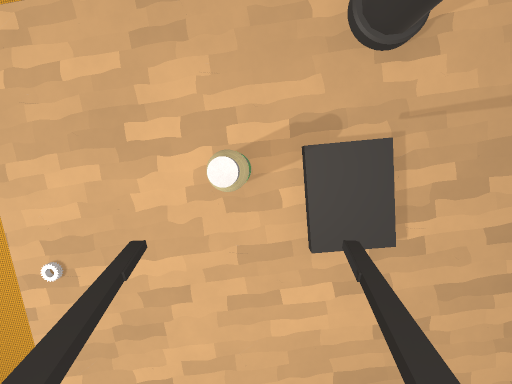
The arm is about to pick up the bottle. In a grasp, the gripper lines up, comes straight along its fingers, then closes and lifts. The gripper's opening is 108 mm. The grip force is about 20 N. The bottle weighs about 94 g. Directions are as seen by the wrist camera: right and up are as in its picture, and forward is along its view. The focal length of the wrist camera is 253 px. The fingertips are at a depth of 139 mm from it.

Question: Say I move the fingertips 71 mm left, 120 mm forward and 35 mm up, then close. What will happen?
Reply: A finger hits the bottle on the way in.
